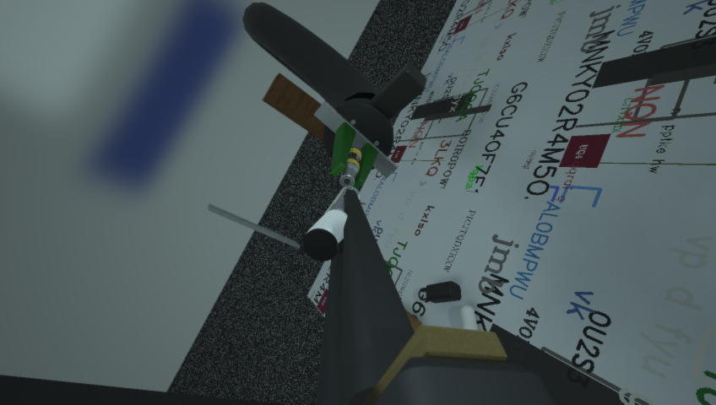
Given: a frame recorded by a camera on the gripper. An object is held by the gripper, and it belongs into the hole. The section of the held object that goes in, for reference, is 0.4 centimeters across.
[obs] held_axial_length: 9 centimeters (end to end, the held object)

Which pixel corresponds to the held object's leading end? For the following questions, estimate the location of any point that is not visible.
[353, 188]
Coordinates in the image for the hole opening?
[347, 181]
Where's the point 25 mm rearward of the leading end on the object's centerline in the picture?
[347, 200]
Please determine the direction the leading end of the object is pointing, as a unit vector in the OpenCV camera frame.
[0.18, -0.36, 0.91]
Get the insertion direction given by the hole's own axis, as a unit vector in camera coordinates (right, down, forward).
[0.09, -0.53, 0.84]
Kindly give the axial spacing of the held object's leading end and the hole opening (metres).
0.005
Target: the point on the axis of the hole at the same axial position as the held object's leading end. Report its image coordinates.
[346, 184]
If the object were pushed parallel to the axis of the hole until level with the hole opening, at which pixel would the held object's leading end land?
[354, 185]
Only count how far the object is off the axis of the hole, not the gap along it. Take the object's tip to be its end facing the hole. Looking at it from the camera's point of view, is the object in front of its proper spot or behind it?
behind
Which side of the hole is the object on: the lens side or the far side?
the far side
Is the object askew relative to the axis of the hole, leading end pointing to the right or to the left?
Right
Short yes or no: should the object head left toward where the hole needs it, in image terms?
Yes
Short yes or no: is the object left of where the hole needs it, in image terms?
No
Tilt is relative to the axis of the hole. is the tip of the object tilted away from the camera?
yes
